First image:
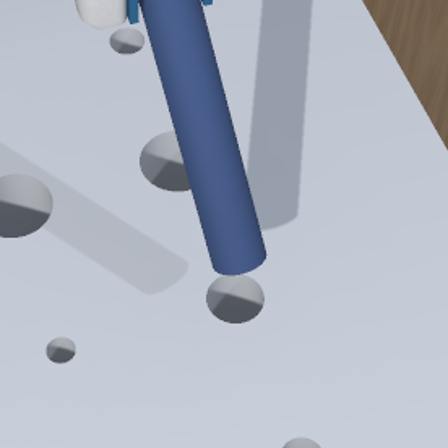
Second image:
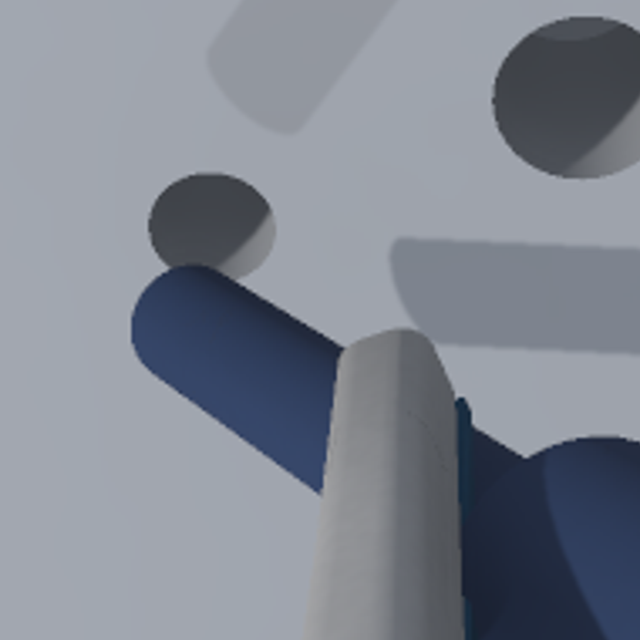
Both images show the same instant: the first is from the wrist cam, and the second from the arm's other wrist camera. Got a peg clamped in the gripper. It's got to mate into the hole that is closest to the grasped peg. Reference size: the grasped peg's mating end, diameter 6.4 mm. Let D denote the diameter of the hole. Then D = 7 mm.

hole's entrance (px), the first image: (235, 298)
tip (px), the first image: (239, 259)
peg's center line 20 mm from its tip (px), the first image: (198, 107)
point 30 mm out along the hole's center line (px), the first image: (242, 148)
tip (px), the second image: (188, 324)
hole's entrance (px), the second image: (212, 228)
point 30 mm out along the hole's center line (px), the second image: (178, 545)
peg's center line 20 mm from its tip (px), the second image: (338, 424)
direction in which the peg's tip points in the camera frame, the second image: [-0.42, -0.27, 0.87]
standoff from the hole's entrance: 9.7 mm
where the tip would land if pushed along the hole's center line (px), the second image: (198, 232)
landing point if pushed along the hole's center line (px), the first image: (237, 303)
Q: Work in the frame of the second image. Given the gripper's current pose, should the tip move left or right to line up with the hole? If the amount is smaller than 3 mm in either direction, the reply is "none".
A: none
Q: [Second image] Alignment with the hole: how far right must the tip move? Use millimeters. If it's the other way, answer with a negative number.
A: 0.7
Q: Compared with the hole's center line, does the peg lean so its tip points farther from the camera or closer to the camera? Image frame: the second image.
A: farther
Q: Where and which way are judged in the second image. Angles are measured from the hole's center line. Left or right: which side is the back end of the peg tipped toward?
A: Right
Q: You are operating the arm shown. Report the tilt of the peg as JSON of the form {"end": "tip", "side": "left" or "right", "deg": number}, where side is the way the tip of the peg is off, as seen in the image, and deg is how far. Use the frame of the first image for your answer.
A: {"end": "tip", "side": "right", "deg": 15.5}
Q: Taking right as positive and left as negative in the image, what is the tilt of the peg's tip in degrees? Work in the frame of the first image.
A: 15.5°
